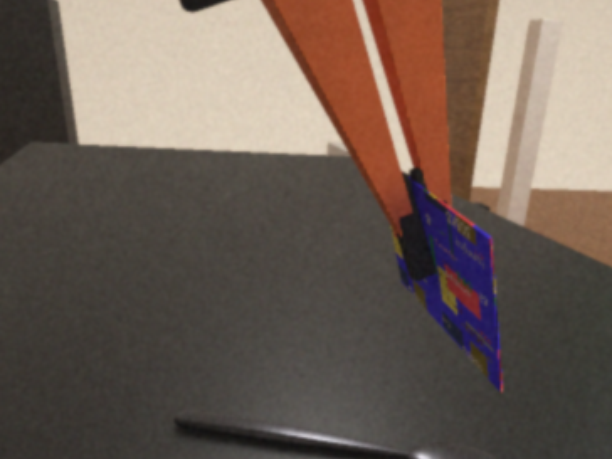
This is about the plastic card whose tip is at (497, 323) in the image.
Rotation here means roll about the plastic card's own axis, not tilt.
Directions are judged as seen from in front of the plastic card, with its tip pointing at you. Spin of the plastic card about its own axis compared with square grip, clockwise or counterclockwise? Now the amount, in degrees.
clockwise, 3°

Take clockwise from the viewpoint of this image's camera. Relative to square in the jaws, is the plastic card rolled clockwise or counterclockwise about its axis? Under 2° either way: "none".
clockwise

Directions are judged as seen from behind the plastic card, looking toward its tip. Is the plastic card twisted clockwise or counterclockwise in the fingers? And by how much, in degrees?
counterclockwise, 3°

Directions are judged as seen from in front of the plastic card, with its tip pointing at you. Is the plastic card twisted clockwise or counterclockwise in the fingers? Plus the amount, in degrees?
clockwise, 3°
